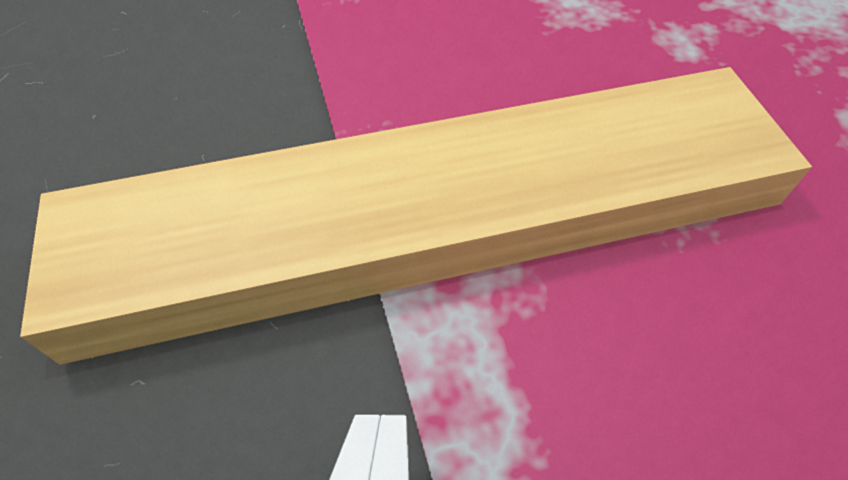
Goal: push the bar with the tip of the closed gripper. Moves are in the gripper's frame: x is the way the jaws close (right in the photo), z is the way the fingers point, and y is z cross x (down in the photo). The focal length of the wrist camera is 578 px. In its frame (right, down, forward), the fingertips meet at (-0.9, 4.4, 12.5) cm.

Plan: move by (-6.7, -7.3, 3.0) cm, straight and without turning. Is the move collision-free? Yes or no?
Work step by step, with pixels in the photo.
Path of the gripper's tip: (380, 444) to (117, 105)
Height above the table: 1.2 cm to 4.0 cm
Nothing is in the way.
Answer: Yes

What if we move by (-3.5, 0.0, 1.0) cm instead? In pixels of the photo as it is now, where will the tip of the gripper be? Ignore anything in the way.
(236, 420)

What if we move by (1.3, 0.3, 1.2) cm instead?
(437, 431)
